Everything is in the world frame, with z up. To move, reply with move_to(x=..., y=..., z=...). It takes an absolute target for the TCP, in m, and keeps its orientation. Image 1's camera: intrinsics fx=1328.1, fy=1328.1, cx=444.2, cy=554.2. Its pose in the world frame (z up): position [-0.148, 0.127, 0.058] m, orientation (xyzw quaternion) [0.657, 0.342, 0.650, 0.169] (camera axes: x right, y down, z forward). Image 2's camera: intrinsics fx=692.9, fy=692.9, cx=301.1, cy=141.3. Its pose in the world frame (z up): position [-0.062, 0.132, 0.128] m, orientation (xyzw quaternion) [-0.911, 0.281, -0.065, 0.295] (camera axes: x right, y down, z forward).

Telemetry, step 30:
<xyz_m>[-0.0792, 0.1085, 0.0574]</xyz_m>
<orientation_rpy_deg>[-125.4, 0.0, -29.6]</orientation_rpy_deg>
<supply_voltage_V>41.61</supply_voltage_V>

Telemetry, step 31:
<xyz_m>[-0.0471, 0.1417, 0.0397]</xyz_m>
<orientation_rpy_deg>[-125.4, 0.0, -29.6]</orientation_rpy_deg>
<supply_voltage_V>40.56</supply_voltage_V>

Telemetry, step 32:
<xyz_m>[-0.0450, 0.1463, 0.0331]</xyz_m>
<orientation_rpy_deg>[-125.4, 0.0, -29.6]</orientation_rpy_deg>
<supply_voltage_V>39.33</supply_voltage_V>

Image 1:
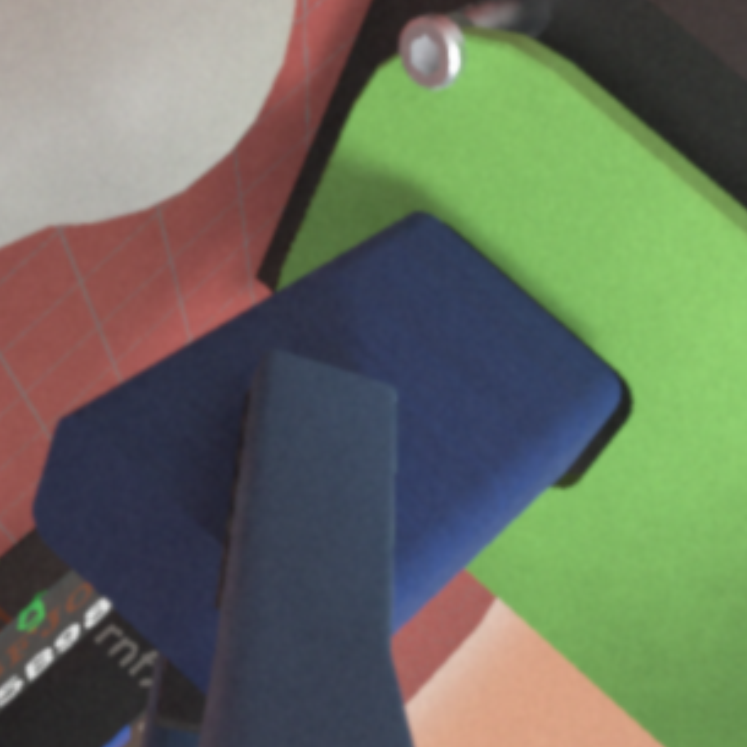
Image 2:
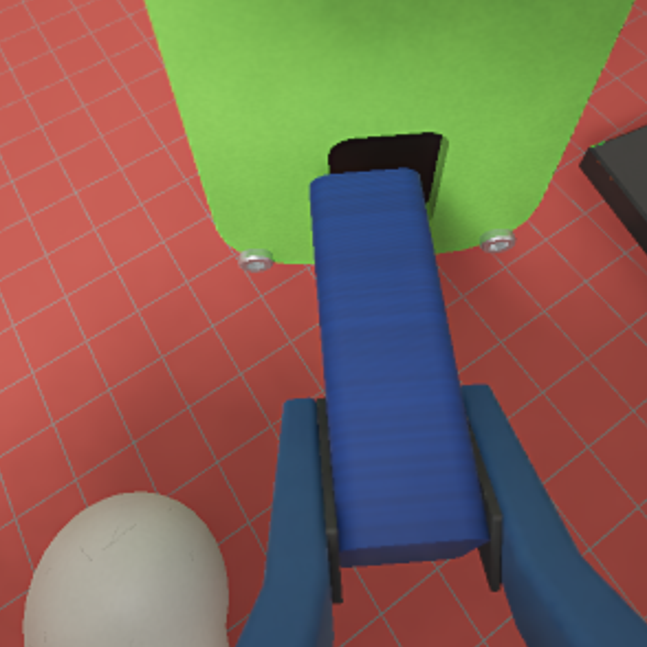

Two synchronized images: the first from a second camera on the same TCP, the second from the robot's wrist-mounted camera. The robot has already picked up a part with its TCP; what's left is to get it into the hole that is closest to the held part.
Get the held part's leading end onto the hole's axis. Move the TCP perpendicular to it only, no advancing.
move_to(x=-0.0415, y=0.1443, z=0.0335)
